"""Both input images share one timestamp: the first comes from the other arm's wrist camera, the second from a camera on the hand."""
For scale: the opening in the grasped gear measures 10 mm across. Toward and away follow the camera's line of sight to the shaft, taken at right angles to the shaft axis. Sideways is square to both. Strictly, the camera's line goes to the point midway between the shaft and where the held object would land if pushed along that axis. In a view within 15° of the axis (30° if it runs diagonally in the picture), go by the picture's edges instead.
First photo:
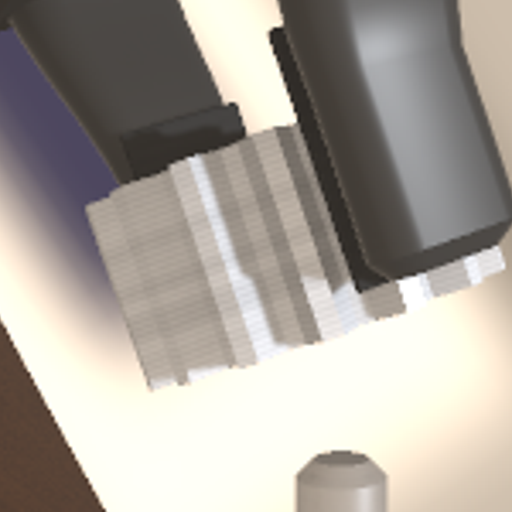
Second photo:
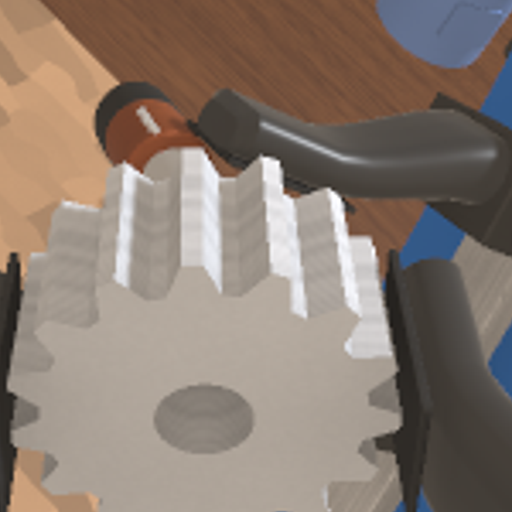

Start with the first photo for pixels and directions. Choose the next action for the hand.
Swing the grasped gear's tail end 19° right and 6° towards the camera, pivoting on its leading end. Shift the grasped gear 2 mm right and 6 mm towards the camera. Then slide it straight on.
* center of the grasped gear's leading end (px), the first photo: [325, 324]
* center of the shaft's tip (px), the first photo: [341, 458]
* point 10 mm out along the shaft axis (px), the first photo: [341, 361]
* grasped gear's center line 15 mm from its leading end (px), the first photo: [279, 188]
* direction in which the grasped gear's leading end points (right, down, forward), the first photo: [0.32, 0.93, 0.16]
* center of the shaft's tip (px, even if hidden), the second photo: [228, 260]
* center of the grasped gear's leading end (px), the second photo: [203, 296]
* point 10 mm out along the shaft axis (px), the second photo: [251, 294]
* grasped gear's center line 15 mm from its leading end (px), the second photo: [204, 389]
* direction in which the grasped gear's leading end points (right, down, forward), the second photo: [-0.01, -0.44, 0.90]
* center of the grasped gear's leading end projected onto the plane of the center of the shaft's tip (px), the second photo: [177, 253]
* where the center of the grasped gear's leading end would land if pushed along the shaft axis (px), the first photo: [326, 441]

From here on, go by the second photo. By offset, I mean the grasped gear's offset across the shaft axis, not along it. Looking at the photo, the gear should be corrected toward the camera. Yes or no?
No
